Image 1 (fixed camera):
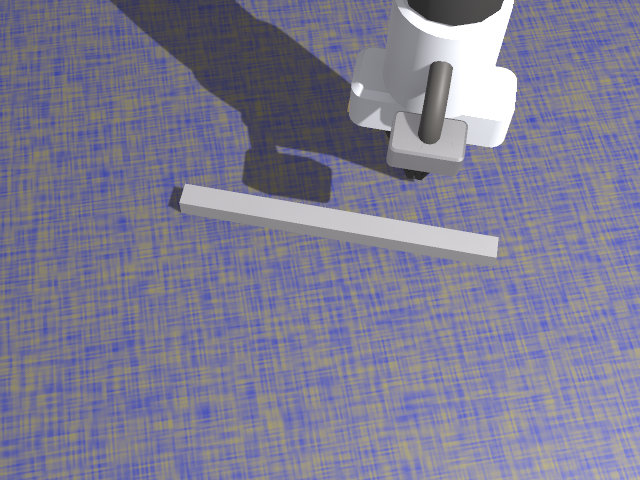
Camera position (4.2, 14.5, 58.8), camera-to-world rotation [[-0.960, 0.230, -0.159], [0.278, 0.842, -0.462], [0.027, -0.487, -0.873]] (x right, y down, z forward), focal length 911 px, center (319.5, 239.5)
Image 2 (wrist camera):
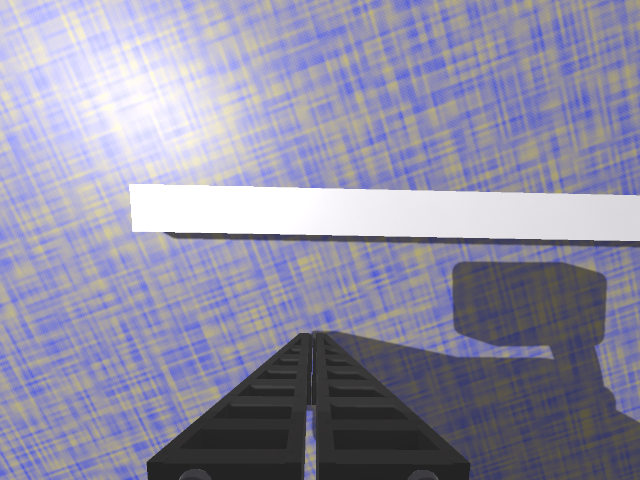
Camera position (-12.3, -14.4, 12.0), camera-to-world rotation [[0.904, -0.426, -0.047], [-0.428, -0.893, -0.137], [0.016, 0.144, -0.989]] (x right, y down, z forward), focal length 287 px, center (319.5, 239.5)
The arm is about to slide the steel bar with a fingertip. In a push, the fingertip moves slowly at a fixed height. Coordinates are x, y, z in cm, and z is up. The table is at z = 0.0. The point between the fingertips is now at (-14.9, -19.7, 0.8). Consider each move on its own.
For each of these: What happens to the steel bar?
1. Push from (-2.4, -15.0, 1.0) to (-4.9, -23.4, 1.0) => It slides, and turns clockwise by about 25° (seen from above).
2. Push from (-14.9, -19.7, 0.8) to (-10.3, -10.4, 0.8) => It slides, and turns clockwise by about 30° (seen from above).
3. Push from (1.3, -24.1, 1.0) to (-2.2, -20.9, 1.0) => It slides along with almost no turn.
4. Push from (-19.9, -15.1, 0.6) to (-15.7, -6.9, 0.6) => It slides, and turns clockwise by about 25° (seen from above).
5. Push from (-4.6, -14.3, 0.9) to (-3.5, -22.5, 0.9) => It slides, and turns clockwise by about 15° (seen from above).
